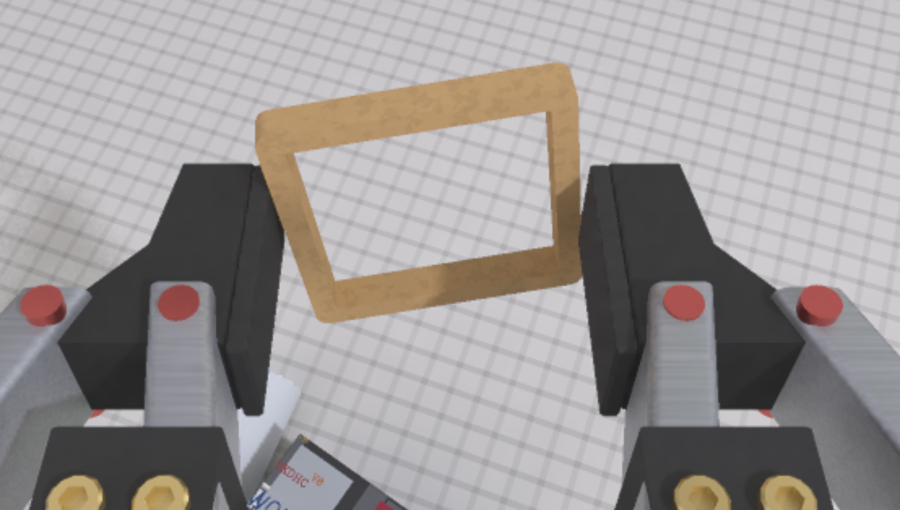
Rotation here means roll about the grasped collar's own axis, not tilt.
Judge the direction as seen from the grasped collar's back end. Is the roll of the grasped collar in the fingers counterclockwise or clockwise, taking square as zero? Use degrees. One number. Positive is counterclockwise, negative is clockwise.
7
